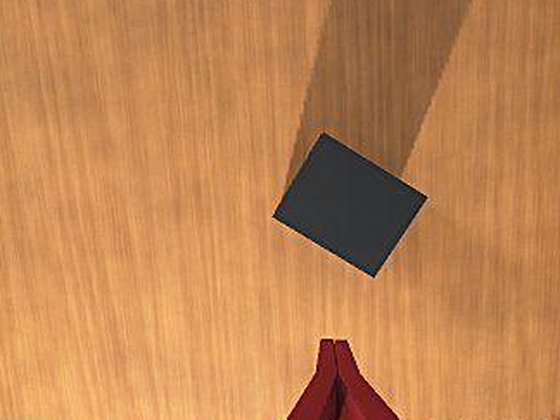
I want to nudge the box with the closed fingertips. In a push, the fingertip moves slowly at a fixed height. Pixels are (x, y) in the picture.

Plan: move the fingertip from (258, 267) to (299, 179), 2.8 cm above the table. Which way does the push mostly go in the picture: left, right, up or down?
up

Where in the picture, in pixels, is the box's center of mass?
(343, 198)

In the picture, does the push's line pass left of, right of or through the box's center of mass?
Left of it

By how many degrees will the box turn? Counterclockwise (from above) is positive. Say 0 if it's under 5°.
-41
